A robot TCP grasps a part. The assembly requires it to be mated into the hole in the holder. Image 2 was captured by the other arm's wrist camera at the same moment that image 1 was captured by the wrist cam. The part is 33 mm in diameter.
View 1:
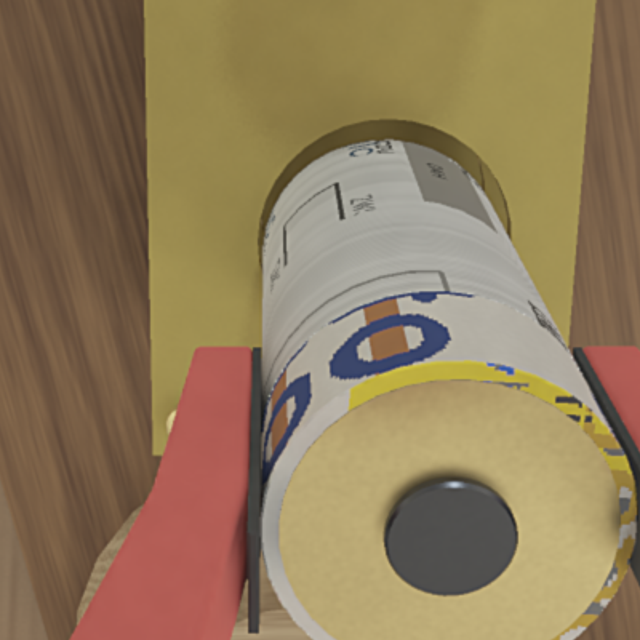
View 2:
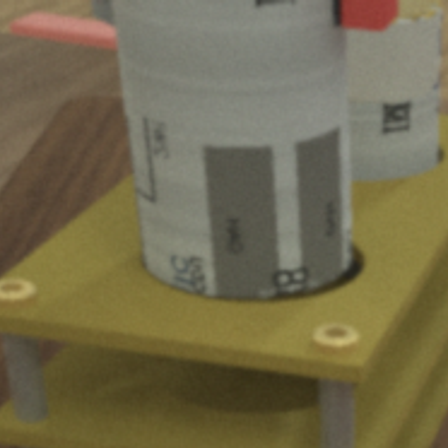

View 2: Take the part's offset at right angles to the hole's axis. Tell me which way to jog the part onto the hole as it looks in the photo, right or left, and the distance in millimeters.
Right, 1 millimeter

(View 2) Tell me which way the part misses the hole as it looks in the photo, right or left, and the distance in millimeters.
Left, 1 millimeter

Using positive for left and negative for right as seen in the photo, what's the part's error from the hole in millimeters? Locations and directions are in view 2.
+1 mm

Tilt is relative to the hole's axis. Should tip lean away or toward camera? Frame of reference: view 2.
toward

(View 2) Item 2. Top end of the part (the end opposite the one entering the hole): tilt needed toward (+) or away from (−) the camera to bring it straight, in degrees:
-1.9°

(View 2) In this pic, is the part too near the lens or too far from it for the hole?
Too near

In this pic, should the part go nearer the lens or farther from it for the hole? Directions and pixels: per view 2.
Farther
